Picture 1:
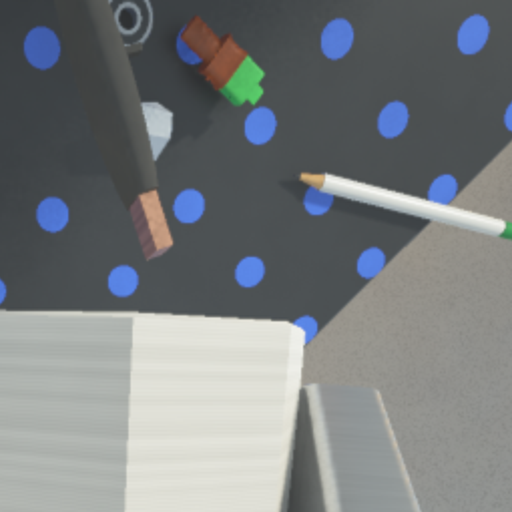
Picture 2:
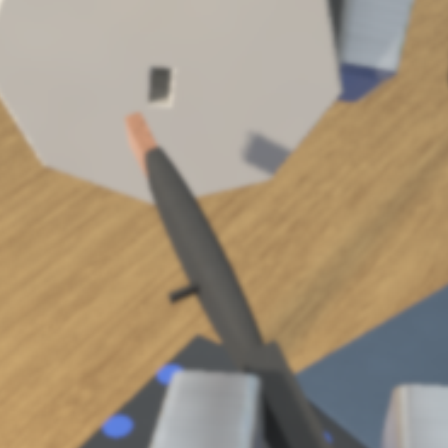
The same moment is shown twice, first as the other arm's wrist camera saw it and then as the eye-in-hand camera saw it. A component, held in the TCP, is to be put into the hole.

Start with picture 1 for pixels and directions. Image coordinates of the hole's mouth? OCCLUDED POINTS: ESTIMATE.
(124, 323)
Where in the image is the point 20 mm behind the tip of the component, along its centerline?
(85, 24)
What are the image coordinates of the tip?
(159, 252)
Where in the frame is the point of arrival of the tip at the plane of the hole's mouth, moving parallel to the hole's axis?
(155, 323)
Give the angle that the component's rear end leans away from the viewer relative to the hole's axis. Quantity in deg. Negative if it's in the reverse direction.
1
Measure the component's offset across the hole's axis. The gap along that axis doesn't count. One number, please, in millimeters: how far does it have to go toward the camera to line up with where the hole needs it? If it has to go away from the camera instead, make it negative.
-0.6 mm
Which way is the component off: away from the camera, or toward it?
toward
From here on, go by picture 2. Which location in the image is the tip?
(134, 127)
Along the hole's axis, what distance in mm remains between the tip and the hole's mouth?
6.3 mm
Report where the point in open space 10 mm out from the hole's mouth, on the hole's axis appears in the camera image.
(166, 169)
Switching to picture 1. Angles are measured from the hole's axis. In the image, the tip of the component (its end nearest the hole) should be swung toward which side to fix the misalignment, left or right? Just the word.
left
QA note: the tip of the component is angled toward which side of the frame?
Right
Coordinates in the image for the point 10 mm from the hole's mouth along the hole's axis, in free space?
(129, 209)
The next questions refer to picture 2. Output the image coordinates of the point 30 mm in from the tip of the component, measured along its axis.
(278, 409)
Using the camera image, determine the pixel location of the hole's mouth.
(161, 87)
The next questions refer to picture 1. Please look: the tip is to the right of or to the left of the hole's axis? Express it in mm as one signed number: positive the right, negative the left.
2.9
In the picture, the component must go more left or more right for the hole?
More left
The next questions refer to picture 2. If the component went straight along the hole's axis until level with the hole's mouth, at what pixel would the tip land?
(131, 76)
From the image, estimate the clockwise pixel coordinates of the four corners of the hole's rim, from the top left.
(151, 67), (173, 69), (170, 106), (149, 104)
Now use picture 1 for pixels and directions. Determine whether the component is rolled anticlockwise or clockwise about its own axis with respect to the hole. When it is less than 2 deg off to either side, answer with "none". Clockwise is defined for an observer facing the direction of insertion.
anticlockwise
